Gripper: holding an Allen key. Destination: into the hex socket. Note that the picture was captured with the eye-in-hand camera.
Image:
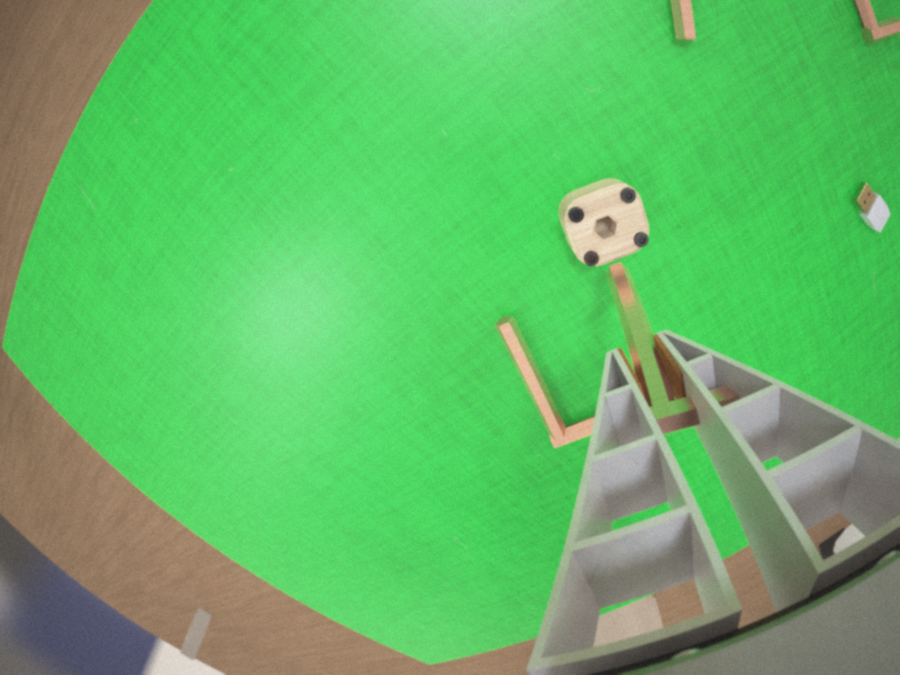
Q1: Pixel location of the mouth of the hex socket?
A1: [606, 228]

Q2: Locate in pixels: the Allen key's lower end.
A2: [617, 271]

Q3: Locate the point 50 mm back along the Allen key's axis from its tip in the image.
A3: [644, 354]

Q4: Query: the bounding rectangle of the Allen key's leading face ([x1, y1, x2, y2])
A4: [607, 263, 626, 279]

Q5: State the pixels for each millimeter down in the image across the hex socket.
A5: 2.4

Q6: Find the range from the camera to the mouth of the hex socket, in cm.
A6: 18.2 cm

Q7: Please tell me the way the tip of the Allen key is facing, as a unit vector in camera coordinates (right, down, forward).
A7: [0.11, -0.64, 0.76]

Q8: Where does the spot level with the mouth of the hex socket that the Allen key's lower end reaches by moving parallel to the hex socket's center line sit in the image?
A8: [615, 269]

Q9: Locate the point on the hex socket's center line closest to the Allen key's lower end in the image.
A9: [608, 229]

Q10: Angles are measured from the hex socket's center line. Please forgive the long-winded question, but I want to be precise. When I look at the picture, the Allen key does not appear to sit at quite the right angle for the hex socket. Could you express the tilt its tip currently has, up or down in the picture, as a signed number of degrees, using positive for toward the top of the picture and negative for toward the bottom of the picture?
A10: +11°

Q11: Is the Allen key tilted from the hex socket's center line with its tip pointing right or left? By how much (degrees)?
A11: right, 4°

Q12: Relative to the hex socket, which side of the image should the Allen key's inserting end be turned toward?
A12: Left

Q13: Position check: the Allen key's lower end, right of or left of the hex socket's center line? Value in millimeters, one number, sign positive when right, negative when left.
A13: 6

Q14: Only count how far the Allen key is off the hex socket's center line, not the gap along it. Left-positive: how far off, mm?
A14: -6 mm

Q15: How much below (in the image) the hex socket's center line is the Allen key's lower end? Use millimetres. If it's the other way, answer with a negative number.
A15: 17

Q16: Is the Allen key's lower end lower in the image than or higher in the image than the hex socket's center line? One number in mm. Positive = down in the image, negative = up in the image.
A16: 17

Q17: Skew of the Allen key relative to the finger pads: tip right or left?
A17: right
